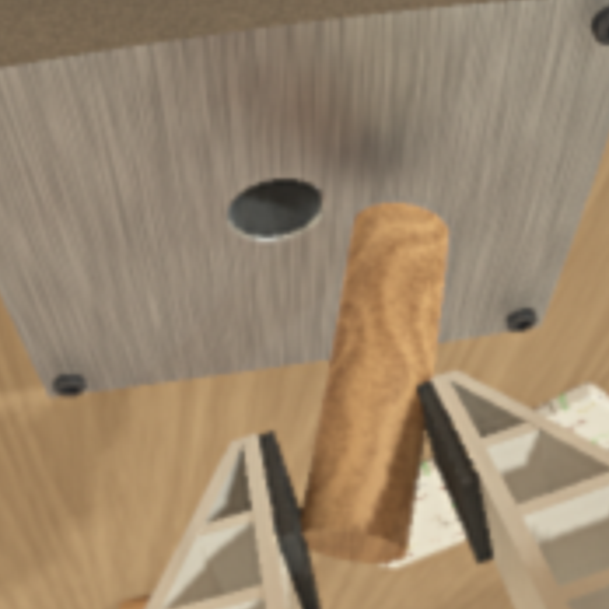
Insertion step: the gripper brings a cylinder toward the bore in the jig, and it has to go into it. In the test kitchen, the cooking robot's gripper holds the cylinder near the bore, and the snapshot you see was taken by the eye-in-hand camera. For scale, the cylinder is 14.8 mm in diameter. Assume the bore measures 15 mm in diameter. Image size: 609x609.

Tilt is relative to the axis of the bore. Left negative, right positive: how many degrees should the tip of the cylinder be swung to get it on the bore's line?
-19°
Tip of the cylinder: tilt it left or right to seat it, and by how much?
Left by 19°
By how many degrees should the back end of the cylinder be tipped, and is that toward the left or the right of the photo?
19°, toward the right.
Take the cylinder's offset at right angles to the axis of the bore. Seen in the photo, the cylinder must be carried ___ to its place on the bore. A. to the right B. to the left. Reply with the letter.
B
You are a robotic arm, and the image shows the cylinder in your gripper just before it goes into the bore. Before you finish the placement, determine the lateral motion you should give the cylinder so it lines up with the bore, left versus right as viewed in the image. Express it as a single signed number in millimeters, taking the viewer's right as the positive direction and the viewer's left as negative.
-18.0 mm
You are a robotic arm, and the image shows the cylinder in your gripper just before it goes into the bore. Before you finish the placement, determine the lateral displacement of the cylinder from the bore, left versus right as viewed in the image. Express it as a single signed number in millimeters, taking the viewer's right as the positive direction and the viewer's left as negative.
+18.0 mm
